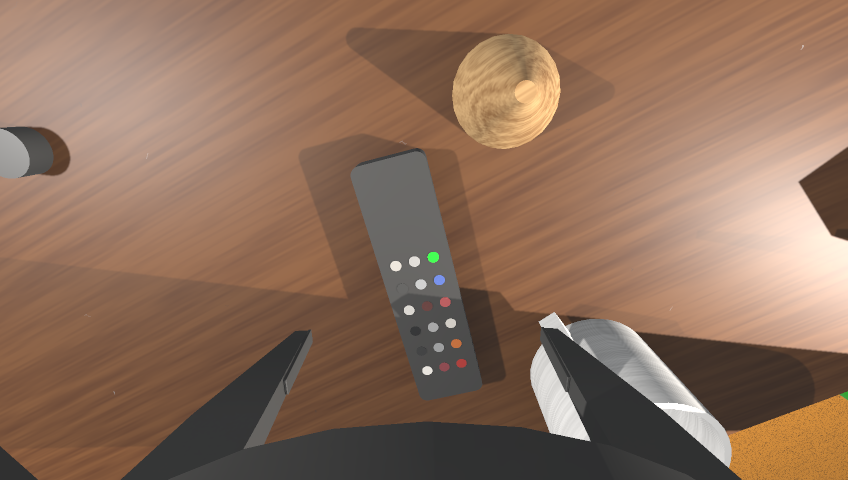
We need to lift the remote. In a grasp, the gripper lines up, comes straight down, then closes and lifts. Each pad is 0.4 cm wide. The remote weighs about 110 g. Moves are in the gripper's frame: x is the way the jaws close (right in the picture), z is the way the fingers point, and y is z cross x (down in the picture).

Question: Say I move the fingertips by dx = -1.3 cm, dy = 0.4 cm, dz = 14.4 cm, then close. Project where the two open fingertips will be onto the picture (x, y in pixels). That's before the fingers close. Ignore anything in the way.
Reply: [353, 211] and [453, 210]

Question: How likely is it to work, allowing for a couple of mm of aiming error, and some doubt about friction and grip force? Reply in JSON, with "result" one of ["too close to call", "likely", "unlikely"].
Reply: {"result": "likely"}

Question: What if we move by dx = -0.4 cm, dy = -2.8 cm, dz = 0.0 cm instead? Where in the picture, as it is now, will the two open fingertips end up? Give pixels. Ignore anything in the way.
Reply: [283, 236] and [532, 233]

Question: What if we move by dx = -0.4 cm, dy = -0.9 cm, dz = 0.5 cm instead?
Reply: [300, 297] and [523, 295]

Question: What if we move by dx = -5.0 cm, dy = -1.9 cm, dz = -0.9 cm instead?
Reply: [78, 290] and [342, 287]

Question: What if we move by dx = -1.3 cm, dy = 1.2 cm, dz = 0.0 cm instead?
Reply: [269, 375] and [489, 373]

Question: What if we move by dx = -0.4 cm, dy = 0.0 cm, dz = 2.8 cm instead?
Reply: [322, 289] and [505, 287]

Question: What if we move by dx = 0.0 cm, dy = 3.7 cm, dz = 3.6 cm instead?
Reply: [347, 367] and [506, 365]

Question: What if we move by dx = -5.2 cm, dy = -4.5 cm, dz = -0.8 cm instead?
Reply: [37, 173] and [323, 170]

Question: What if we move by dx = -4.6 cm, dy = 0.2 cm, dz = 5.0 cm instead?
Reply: [227, 270] and [384, 269]
